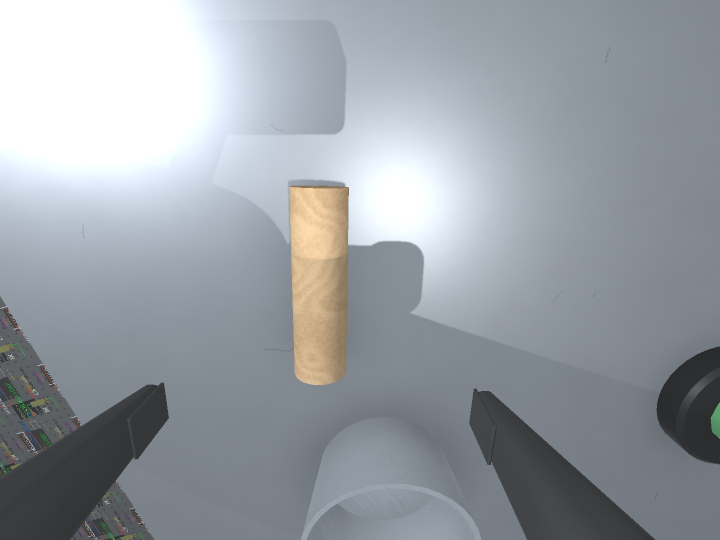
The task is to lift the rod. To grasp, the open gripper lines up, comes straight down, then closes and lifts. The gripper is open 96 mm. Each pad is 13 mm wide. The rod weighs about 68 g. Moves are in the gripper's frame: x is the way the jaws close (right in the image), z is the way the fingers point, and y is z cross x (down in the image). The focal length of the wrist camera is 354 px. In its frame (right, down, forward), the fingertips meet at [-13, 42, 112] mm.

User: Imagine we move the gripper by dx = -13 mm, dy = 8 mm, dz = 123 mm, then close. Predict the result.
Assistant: It's held firmly, and lifts cleanly.

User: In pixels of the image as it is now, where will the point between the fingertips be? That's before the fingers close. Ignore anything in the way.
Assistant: [319, 294]

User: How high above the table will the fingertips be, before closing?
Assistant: 11 mm
